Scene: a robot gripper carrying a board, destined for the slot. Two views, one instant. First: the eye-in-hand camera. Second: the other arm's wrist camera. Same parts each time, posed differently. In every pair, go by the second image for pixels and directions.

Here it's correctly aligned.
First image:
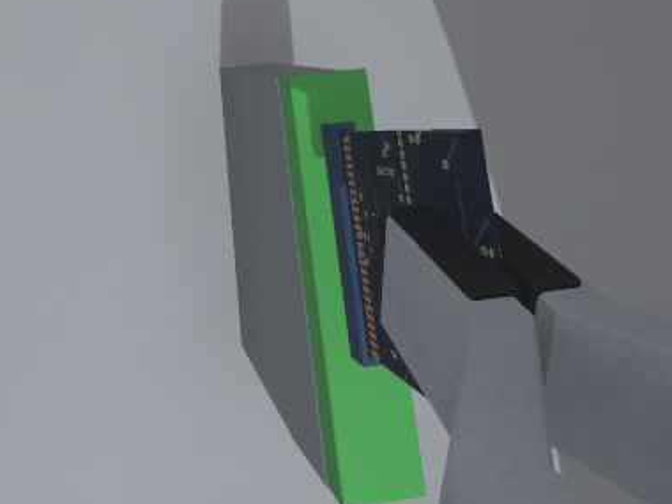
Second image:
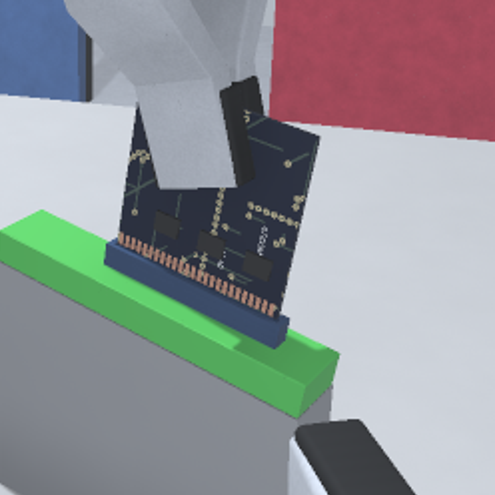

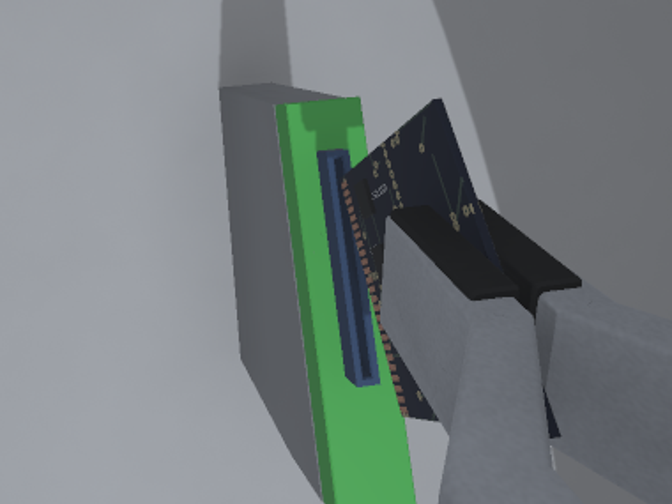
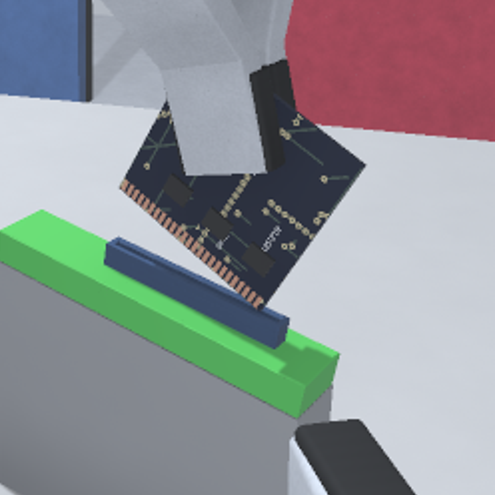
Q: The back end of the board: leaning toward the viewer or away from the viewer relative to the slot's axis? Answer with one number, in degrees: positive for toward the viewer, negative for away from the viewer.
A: 8

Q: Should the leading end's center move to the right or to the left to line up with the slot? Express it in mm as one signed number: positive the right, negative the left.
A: 3

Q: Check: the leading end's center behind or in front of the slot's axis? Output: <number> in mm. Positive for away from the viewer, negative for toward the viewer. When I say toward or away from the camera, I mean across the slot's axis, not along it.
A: 1

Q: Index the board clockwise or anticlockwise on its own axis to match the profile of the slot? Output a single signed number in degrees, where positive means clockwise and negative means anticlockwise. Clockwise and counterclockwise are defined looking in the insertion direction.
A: 0
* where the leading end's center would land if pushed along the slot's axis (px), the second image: (183, 274)
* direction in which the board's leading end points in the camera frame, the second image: [-0.36, 0.74, 0.57]

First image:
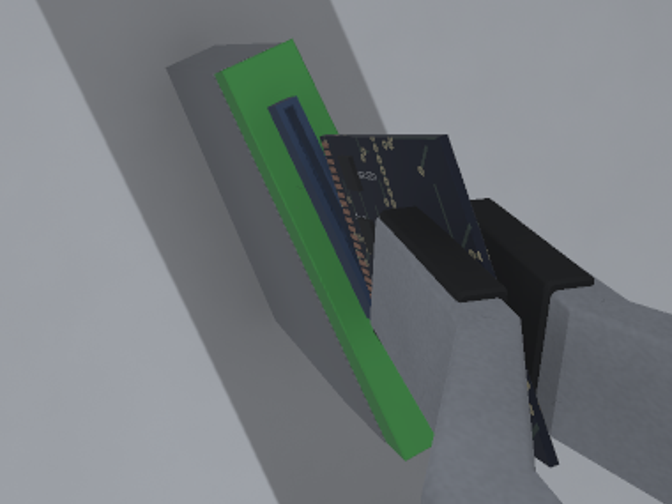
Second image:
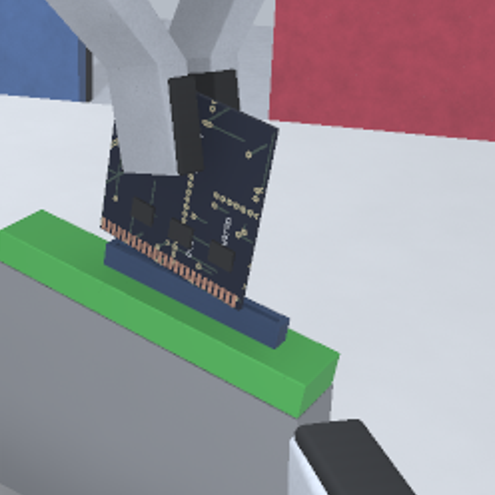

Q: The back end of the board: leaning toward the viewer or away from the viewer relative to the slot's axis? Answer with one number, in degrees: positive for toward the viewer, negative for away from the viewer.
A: 0

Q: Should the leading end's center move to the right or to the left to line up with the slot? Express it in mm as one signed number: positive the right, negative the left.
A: 8

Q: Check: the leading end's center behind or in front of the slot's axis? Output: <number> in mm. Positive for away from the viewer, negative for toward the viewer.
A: 3

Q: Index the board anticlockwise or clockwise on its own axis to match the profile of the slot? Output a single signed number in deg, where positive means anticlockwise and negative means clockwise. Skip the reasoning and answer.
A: 8
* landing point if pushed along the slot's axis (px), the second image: (166, 267)
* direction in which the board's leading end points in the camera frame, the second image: [-0.10, 0.90, 0.42]

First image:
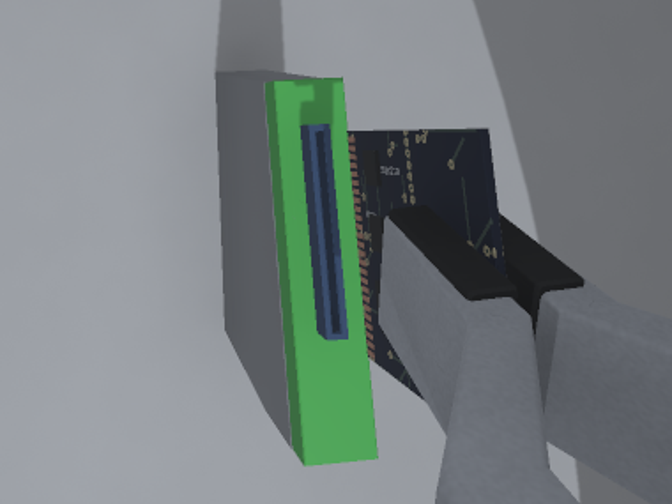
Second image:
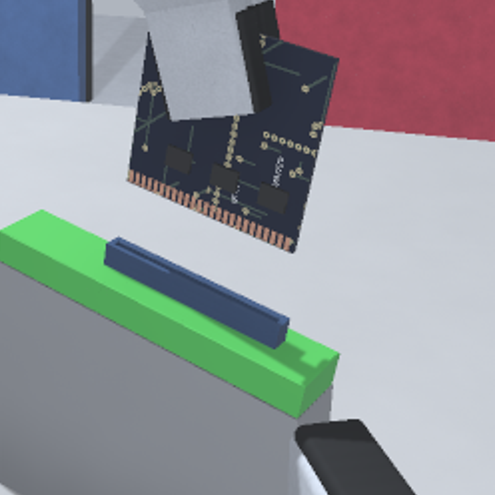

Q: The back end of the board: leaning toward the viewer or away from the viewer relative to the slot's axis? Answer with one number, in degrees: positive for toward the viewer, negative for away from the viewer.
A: 0

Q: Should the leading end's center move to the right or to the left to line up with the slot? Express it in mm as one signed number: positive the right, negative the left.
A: 0

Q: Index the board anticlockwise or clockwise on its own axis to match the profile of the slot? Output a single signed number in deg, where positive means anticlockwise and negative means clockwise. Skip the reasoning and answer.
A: 0
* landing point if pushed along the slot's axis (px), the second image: (195, 279)
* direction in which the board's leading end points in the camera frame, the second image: [-0.10, 0.90, 0.43]

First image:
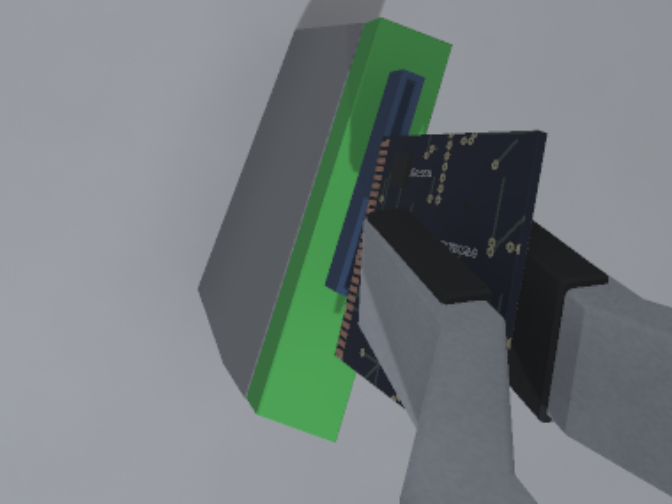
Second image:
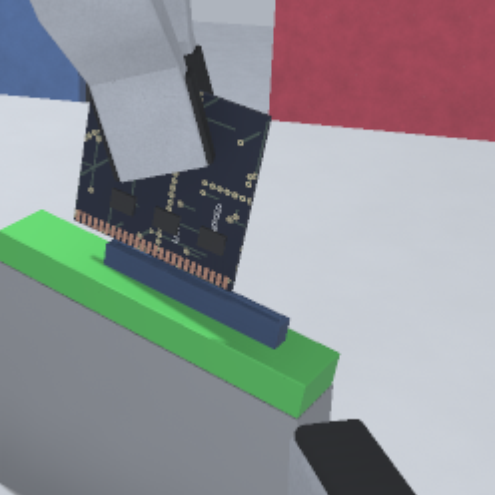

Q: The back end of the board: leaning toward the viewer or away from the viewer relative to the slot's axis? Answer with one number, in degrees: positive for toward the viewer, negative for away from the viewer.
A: 2

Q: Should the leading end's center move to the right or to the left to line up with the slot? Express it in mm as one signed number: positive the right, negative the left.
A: 13

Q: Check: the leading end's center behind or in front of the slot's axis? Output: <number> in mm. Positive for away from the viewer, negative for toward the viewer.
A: 8

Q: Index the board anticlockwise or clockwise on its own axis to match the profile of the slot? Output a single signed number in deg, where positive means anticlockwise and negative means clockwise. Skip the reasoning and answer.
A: -4
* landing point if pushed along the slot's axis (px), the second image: (149, 256)
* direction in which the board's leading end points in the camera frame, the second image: [-0.11, 0.88, 0.45]

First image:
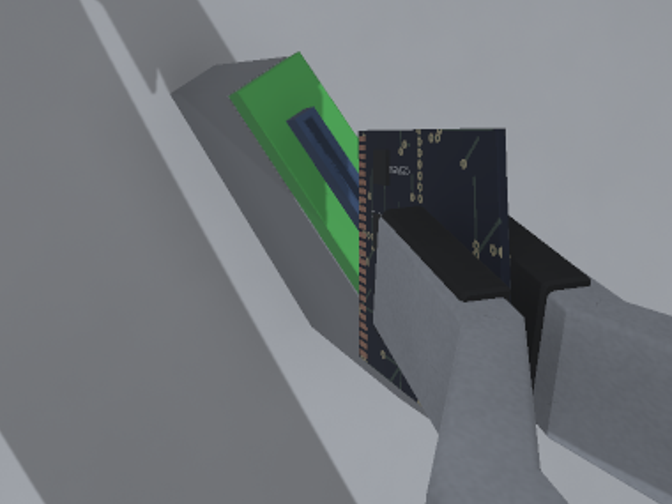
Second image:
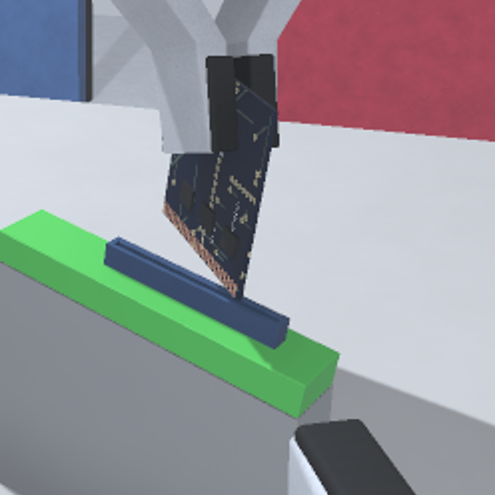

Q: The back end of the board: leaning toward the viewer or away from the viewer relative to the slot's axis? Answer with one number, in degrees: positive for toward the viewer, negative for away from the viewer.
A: -3

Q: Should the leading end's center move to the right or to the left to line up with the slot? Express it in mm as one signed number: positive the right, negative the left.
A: 0

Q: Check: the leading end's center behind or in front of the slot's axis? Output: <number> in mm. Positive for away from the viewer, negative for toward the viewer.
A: 8

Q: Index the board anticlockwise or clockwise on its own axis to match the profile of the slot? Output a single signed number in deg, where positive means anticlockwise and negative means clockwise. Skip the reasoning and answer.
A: 35
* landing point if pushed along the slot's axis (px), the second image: (197, 264)
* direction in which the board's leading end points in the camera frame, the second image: [-0.11, 0.92, 0.38]
